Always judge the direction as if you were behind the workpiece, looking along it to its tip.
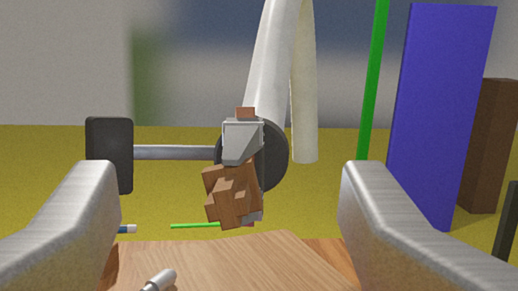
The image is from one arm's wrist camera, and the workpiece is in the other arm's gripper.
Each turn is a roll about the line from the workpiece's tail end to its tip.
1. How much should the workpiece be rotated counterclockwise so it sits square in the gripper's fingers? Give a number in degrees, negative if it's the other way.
14
